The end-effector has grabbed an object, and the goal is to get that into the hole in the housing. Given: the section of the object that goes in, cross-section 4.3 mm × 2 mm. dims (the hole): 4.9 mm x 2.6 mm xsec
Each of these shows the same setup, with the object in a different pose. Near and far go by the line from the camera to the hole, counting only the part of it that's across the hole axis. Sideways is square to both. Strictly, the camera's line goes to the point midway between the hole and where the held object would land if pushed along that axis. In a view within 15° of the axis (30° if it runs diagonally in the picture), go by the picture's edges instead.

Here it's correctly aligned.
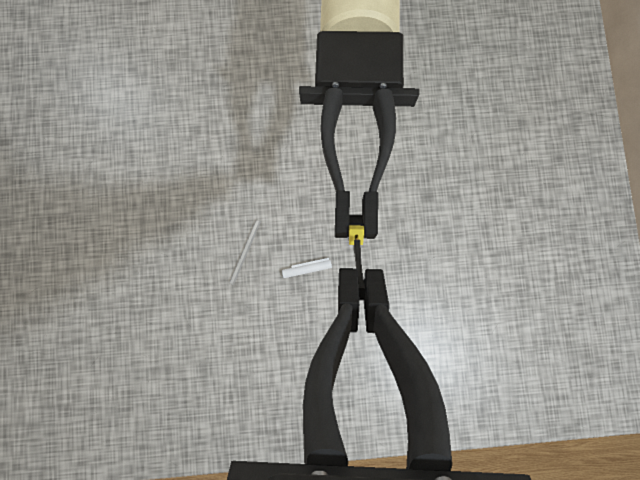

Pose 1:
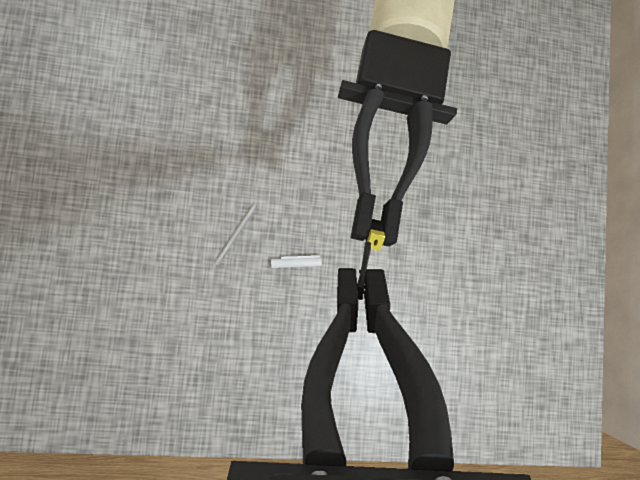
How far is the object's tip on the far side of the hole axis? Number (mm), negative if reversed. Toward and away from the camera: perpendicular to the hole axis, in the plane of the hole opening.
-1.5
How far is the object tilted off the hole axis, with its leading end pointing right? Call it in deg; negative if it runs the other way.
8
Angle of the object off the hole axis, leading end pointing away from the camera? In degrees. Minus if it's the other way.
4
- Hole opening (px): [375, 242]
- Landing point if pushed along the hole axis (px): [368, 241]
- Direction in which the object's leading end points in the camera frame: [0.19, -0.44, 0.88]
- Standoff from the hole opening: 2.9 mm

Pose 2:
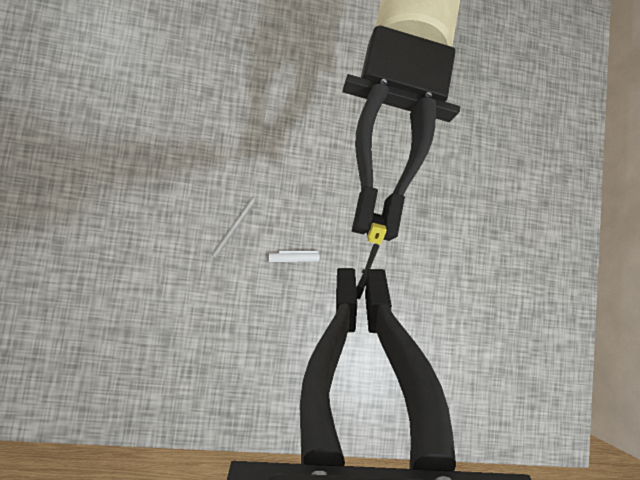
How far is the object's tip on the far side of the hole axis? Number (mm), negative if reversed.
3.0
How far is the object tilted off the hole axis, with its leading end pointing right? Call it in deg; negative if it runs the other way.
13
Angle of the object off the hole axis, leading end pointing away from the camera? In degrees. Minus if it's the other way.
6
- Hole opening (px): [377, 235]
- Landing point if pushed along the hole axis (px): [375, 240]
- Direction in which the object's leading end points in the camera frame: [0.29, -0.42, 0.86]
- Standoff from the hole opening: 7.4 mm

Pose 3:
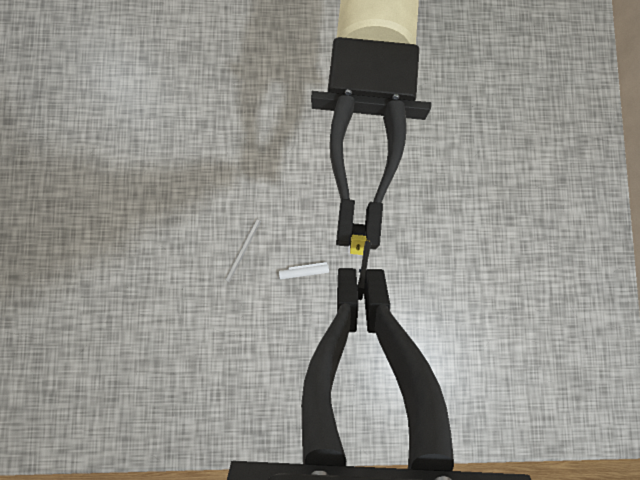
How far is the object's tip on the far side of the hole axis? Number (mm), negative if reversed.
-3.7
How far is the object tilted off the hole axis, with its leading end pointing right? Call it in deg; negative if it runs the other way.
7
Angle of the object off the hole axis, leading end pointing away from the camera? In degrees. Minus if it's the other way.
2
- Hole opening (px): [358, 247]
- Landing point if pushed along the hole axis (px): [367, 241]
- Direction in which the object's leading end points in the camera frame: [0.18, -0.46, 0.87]
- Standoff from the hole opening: 1.3 mm

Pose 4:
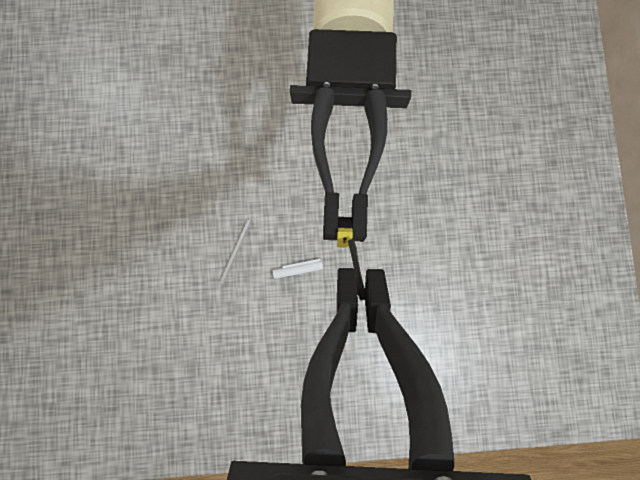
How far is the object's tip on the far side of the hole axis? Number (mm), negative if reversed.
0.4
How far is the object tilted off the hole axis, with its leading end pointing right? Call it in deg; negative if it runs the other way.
-4
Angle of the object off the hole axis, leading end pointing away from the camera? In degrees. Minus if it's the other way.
0
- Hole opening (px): [344, 240]
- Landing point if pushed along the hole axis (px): [351, 240]
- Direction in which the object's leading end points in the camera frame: [-0.03, -0.49, 0.87]
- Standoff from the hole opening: 0.2 mm

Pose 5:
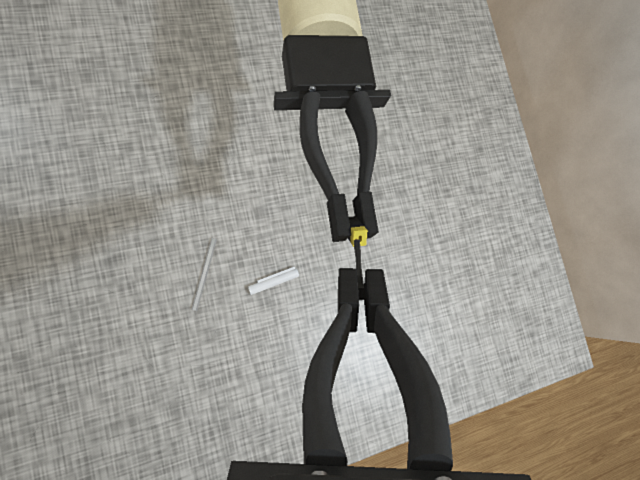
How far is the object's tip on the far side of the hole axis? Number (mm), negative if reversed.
-2.4
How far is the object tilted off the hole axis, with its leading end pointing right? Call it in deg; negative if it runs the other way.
14
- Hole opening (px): [360, 238]
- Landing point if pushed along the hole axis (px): [355, 238]
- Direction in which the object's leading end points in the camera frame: [0.04, -0.48, 0.87]
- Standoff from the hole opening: 3.6 mm

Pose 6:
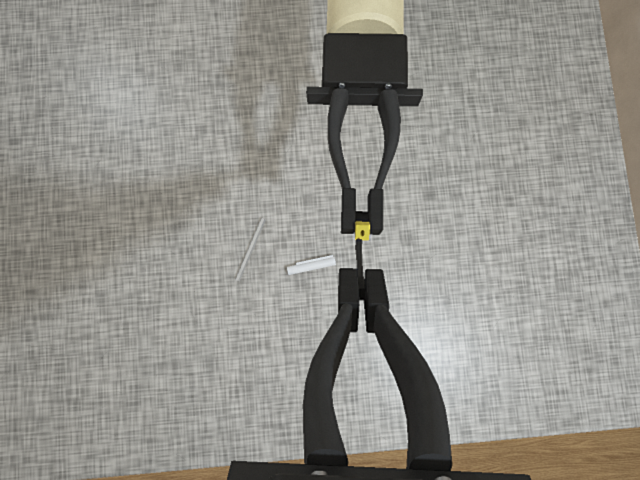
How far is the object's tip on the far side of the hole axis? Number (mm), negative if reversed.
-2.5
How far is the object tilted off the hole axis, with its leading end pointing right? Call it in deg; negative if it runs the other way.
1
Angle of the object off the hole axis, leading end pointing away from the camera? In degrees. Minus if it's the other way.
-1
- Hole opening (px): [362, 233]
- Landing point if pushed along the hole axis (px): [357, 230]
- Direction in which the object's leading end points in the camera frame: [0.06, -0.50, 0.87]
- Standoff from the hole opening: 13.5 mm

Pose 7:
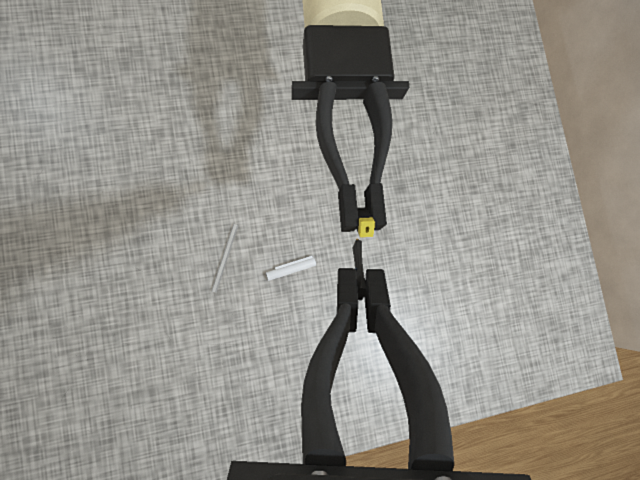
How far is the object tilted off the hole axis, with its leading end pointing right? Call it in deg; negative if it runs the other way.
9
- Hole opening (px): [367, 229]
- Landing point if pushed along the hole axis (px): [354, 235]
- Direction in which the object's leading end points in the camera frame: [0.04, -0.48, 0.87]
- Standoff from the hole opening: 7.6 mm
